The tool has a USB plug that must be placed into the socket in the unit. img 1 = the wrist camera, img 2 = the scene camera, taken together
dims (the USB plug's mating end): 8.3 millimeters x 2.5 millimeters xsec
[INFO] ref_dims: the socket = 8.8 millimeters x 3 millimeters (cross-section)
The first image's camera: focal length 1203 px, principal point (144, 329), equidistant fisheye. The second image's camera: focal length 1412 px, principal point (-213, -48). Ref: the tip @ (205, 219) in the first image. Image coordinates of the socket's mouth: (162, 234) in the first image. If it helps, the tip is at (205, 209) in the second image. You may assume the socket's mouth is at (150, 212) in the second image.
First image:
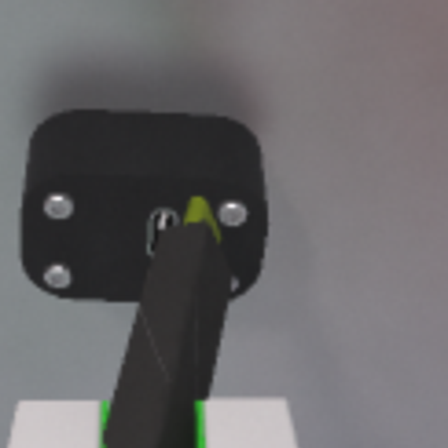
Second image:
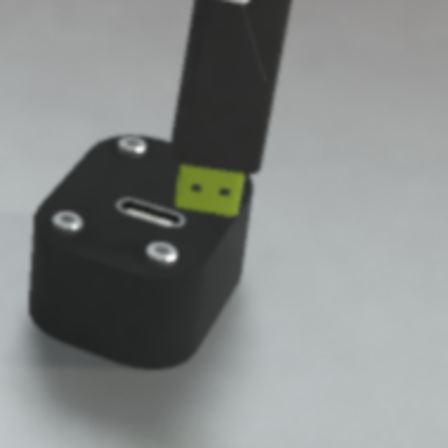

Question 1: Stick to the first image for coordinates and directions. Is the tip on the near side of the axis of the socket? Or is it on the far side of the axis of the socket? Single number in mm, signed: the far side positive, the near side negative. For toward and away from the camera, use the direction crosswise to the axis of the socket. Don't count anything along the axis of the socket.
-8.4

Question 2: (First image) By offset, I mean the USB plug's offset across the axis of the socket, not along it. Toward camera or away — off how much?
8.4 mm toward the camera.

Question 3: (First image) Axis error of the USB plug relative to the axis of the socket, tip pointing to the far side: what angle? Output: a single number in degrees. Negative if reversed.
1

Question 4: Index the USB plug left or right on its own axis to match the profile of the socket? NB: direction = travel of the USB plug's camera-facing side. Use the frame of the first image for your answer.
Right

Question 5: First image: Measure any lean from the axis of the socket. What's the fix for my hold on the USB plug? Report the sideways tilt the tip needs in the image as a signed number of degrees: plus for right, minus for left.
-11°

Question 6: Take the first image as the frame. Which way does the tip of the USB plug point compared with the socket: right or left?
Right

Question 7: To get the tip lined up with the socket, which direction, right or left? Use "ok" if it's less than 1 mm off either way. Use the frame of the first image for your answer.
Left

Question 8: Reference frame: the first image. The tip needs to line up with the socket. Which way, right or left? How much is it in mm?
Left, 6.0 mm
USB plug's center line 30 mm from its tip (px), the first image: (165, 383)
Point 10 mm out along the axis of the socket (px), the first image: (163, 283)
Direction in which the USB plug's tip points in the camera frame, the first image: [0.19, -0.70, 0.69]
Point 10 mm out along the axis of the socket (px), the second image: (156, 151)
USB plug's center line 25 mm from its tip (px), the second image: (236, 31)
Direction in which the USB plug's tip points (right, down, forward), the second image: [-0.09, 0.96, 0.25]
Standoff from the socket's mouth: 6.6 mm
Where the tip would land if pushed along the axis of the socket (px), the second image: (200, 250)
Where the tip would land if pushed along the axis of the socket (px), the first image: (203, 187)

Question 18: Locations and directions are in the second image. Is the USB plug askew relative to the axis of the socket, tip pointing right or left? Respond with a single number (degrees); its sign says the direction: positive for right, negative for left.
-3

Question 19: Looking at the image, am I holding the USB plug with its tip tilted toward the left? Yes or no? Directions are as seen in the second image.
Yes
